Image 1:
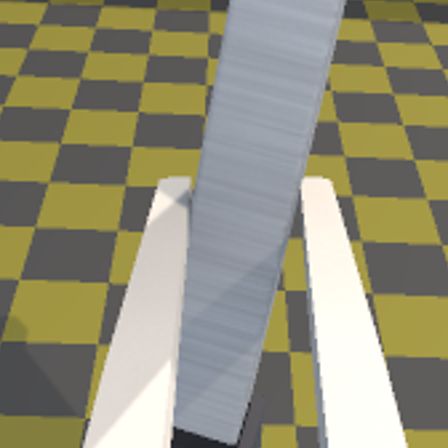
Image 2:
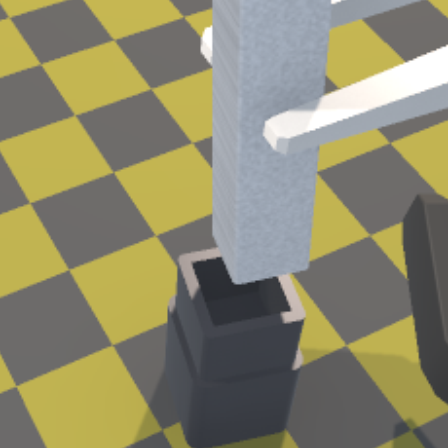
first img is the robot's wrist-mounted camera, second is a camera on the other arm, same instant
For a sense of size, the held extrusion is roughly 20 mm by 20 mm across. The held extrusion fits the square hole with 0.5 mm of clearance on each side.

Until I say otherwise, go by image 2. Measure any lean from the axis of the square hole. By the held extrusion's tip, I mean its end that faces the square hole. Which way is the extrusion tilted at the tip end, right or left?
Right
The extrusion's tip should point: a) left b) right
a
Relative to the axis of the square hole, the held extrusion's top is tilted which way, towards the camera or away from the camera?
away
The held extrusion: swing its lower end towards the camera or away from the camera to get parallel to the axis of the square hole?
away
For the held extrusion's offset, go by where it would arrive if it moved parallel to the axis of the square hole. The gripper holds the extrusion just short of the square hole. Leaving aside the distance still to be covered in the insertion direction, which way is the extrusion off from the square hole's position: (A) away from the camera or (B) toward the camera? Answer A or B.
A
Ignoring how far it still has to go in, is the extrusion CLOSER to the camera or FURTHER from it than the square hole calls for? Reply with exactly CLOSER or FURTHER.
FURTHER
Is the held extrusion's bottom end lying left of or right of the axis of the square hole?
right
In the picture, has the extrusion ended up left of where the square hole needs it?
No
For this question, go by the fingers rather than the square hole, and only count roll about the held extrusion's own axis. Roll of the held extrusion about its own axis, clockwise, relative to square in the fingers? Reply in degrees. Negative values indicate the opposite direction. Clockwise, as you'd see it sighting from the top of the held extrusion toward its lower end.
12.5
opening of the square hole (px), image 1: x=199, y=424
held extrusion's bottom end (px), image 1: x=203, y=401
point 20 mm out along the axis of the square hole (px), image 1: x=202, y=359
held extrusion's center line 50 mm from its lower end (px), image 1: x=242, y=221
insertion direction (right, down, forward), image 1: [-0.06, 0.91, 0.40]
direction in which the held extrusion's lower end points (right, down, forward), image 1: [-0.18, 0.90, 0.39]
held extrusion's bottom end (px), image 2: x=259, y=249
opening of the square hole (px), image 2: x=240, y=286
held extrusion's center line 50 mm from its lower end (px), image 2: x=266, y=95
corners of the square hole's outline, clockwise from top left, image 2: x=191, y=262, x=265, y=248, x=292, y=310, x=213, y=326
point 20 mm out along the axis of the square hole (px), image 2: x=247, y=238
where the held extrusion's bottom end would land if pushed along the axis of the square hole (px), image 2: x=254, y=277
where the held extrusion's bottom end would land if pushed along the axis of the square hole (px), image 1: x=201, y=440
